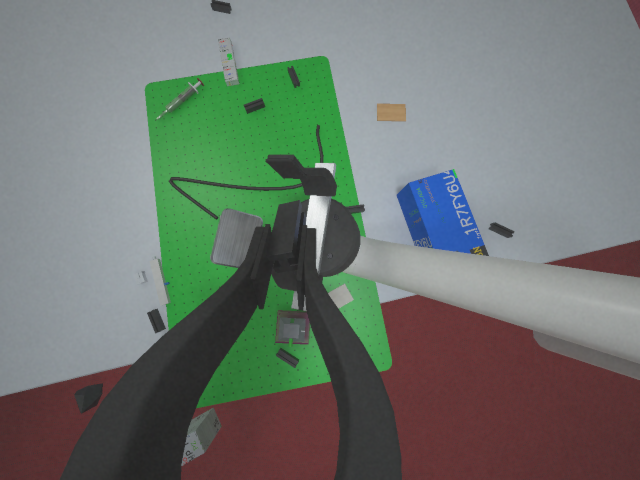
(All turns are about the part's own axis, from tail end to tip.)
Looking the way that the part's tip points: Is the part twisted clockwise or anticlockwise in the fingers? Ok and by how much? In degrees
Anticlockwise, 16.7°
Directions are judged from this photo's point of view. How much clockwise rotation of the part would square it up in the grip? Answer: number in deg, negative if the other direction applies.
16.7
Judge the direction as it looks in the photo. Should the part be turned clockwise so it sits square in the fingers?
Yes
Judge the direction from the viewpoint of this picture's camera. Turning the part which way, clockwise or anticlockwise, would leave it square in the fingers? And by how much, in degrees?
Clockwise, 16.7°
